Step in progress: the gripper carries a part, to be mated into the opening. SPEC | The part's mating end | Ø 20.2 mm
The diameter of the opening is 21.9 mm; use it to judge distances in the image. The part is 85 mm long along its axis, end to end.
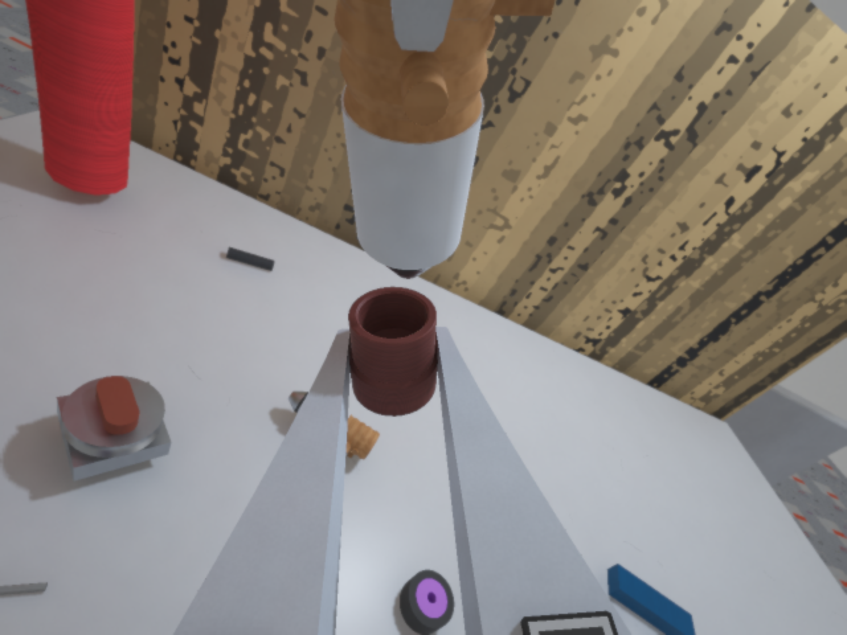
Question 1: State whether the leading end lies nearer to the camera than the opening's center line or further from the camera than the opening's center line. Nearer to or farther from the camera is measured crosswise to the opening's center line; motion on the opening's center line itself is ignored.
further
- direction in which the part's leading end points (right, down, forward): [-0.05, 0.51, 0.86]
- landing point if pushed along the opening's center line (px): (407, 297)
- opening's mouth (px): (392, 312)
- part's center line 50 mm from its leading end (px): (412, 116)
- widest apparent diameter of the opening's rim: 69 px
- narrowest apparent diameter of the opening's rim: 45 px
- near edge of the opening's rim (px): (392, 336)

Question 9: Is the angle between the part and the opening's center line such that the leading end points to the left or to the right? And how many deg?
left, 0.5 deg
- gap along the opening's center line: 12 mm
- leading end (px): (408, 267)

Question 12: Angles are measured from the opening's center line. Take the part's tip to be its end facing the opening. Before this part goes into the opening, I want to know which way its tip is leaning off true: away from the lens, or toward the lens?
Away from the lens

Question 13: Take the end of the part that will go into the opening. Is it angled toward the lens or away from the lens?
Away from the lens
